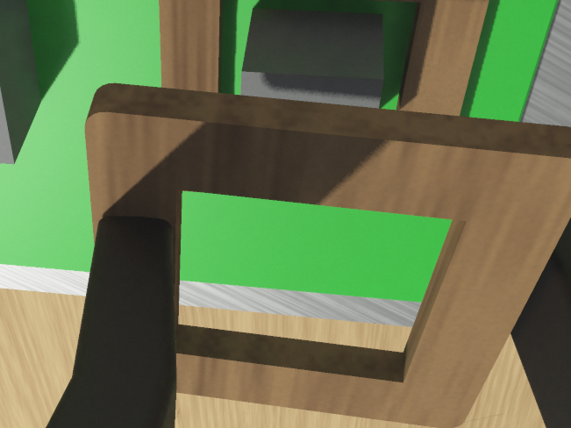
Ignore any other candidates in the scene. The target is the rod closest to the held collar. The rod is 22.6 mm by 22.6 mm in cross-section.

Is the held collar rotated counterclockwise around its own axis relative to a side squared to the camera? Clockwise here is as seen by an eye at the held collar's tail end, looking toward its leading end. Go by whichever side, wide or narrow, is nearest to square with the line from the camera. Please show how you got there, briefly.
Across its leading end, its midline runs from (104, 241) to (513, 289)
Square to the camera, that would run from (105, 251) to (517, 279)
So it's rolled about 4° clockwise
Answer: No
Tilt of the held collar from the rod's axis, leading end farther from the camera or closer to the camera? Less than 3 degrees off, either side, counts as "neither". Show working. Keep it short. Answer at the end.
If it were straight, the held collar would be seen about 44° from end-on
It's seen about 48° from end-on
Its tail end leans 48 - 44 = 4° farther from the camera, so its leading end points closer to the camera
Answer: Closer
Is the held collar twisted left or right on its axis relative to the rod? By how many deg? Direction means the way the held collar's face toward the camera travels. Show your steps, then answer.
Across its leading end, its midline runs from (104, 241) to (513, 289)
Matched to the rod, that would run from (104, 247) to (515, 283)
So it's rolled about 2° right
Answer: Right, 2 degrees
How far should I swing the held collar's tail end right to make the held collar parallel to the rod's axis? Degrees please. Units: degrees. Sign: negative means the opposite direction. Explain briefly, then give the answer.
Leading end at (303, 264)
10 mm back along its center line: (298, 323)
If it were straight, that would be at (299, 319)
The difference has a component of 0.3 px left
At about 8.01 px/mm, that's 0.3 / 8.01 = 0.0 mm
Its tail end leans asin(0.0 / 10) = 0° that way
Answer: 0
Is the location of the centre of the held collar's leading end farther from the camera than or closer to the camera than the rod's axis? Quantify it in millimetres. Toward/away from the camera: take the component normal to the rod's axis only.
Closer, 7.6 mm
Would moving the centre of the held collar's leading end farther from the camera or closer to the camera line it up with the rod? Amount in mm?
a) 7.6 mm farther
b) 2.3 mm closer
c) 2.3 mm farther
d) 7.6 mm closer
a
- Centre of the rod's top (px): (305, 133)
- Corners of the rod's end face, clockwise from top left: (241, 71), (383, 79), (364, 190), (236, 180)
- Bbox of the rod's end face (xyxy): [236, 71, 383, 190]
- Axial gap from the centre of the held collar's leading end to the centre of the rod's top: 39.9 mm
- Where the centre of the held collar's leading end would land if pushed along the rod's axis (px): (315, 95)
